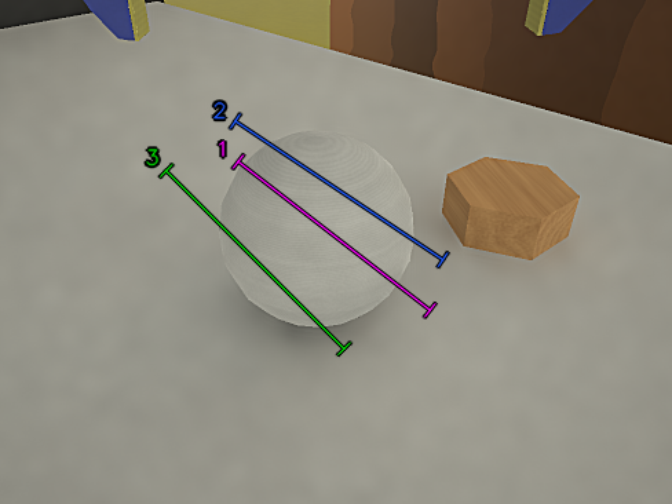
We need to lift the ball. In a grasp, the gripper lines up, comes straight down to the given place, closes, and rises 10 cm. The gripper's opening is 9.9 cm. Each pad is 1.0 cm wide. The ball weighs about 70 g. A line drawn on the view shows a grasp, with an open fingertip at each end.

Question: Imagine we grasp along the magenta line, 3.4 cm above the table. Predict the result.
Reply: It's held firmly, and lifts cleanly.
